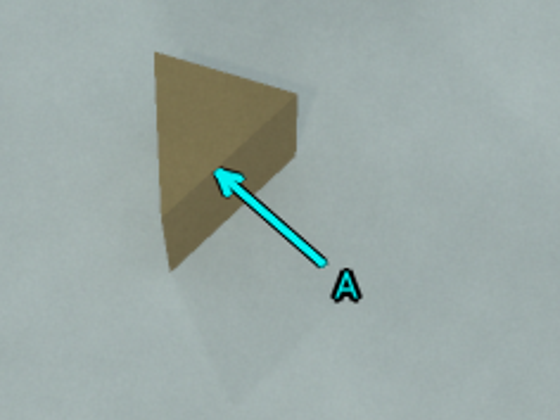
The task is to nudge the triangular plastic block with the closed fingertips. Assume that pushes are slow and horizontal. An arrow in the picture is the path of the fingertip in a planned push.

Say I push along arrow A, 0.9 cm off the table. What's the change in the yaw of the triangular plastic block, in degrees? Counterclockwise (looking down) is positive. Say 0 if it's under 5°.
0
